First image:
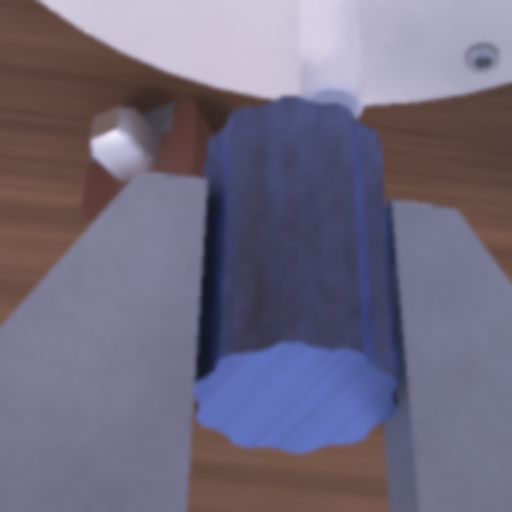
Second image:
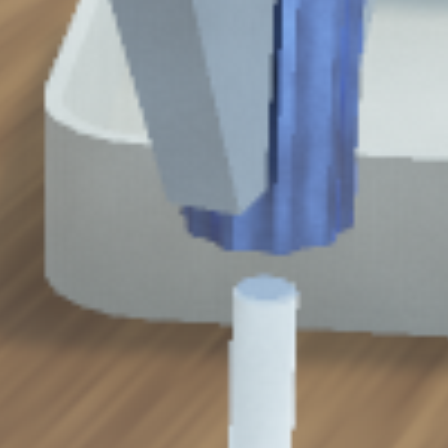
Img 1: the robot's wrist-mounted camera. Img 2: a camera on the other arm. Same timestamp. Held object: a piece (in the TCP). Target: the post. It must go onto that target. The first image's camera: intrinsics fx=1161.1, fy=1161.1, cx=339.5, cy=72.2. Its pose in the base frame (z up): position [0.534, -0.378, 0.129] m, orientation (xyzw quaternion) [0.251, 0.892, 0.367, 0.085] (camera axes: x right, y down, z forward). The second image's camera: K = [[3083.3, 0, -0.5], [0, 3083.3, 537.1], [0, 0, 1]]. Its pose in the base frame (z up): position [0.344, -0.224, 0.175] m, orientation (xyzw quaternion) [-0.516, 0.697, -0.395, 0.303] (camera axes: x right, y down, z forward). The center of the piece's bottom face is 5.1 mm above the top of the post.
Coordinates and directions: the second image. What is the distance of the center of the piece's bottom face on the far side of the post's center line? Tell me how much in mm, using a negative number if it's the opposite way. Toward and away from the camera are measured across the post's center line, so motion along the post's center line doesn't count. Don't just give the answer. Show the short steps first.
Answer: The second image: leading end at (266, 218), post at (265, 288)
The first image: leading end at (294, 157), post at (332, 108)
Let g be the gap along the axis, d the offset away from the second image's camera, and s the offset to the right in the second image
s ≈ -0.1 mm
In the second image it looks 6.1 mm out along the axis: 0.9 g + 0.43 d = 6.1
In the first image it looks -3.4 mm across the axis (right is positive): -0.99 d - 0.14 s = -3.4
Solving: g = 5.1 mm, d = 3.4 mm
=> +3.4

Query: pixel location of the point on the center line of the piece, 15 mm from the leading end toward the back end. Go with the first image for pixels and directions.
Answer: (295, 304)

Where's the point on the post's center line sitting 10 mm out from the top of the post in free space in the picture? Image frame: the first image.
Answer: (335, 195)

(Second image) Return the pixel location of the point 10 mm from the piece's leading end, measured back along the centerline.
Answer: (270, 111)

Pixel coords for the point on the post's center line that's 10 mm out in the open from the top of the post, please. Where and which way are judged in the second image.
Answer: (268, 182)

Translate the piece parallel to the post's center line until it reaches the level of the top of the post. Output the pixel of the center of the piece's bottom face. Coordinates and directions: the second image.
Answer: (265, 271)

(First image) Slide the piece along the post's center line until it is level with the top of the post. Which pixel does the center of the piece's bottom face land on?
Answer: (294, 114)
